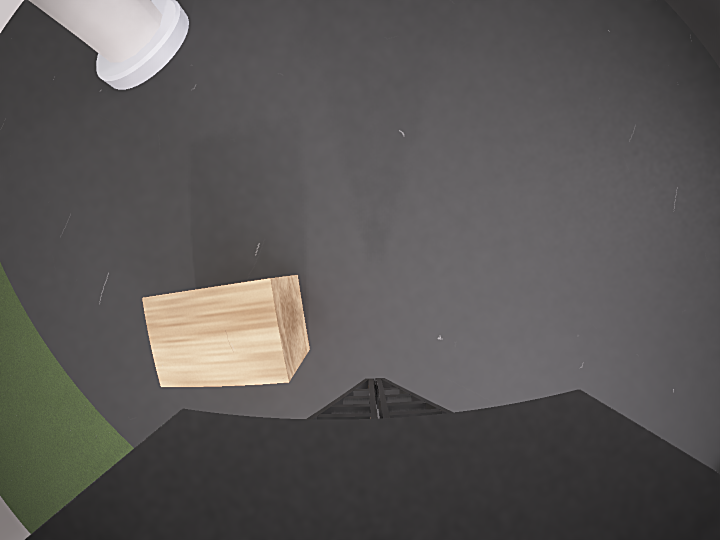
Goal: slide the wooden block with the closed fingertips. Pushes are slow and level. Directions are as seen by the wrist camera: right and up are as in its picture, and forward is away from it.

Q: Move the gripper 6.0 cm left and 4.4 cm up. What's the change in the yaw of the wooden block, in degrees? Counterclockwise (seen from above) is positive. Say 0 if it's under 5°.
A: 25

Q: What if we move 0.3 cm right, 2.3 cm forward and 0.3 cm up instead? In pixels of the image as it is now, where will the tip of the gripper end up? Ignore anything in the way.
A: [378, 363]

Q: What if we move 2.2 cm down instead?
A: [374, 424]

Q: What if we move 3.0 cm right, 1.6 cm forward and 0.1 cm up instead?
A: [430, 369]

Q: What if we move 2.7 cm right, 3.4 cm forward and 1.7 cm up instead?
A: [418, 333]
